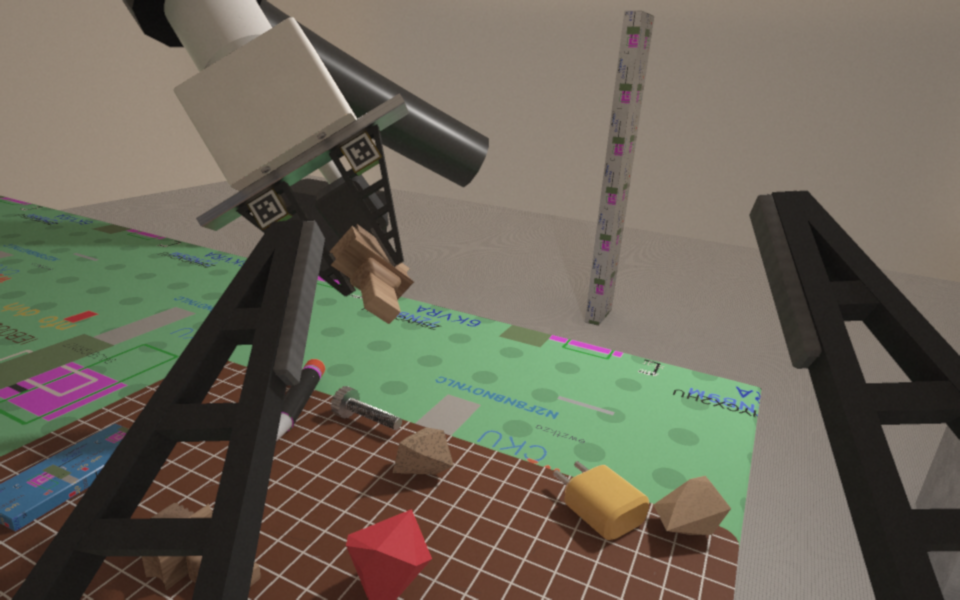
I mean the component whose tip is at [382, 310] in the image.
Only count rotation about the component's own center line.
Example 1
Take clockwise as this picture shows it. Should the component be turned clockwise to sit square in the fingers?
Yes

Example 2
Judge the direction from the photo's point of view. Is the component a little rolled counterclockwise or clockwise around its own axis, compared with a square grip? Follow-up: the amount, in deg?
18 degrees counterclockwise

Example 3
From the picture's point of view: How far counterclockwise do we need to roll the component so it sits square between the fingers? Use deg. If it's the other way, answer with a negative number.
-18
